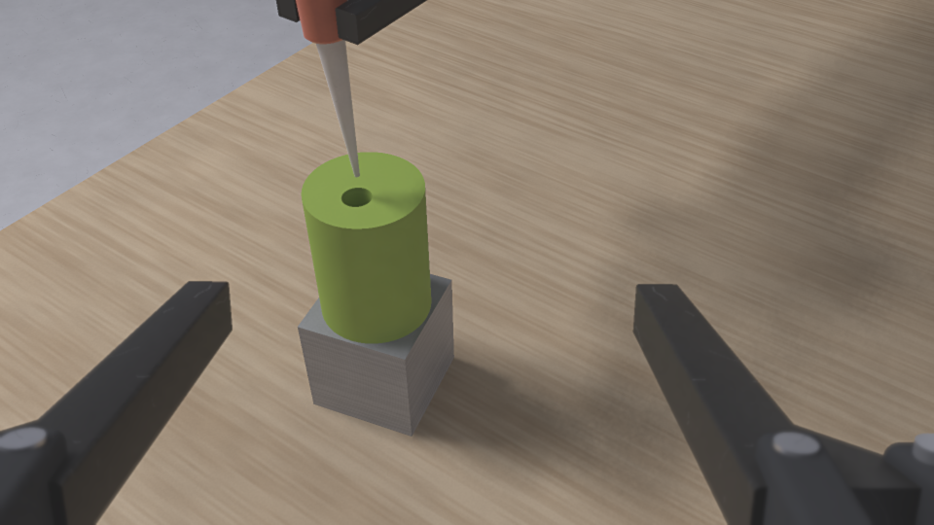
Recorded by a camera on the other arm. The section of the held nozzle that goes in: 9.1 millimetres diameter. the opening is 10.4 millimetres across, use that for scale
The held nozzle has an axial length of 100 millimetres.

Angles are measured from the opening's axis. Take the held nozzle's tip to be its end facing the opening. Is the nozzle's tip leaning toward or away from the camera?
It's leaning toward the camera.
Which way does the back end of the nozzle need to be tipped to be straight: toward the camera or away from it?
The back end needs to be tipped toward the camera.
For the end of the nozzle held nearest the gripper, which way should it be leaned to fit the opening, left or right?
right
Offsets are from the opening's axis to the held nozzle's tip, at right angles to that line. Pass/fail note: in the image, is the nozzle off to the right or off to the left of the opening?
Off to the right
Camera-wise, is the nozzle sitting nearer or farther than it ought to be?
farther
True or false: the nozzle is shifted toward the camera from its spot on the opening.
False
